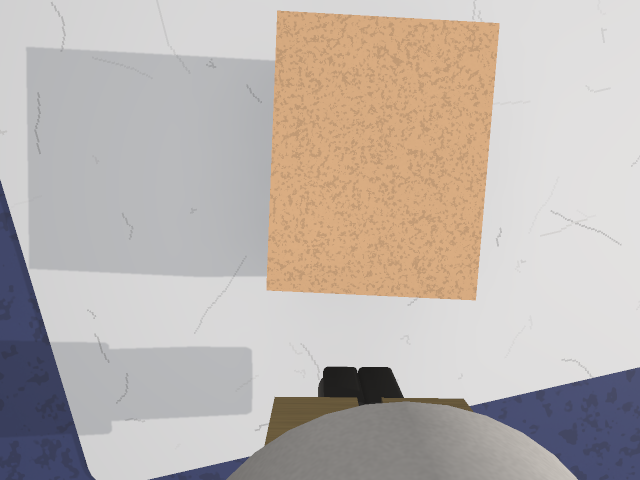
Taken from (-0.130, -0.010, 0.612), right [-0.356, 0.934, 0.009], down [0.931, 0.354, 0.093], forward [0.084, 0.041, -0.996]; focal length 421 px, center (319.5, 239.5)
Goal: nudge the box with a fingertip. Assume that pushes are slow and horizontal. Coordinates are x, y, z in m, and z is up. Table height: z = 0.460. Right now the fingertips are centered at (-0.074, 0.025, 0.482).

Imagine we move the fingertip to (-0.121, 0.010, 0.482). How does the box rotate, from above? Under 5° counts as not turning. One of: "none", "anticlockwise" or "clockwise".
none

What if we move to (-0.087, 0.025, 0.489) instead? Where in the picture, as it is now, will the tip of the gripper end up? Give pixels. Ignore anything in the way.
(373, 375)

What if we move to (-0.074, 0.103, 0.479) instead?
(570, 477)

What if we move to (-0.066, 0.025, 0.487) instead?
(348, 434)
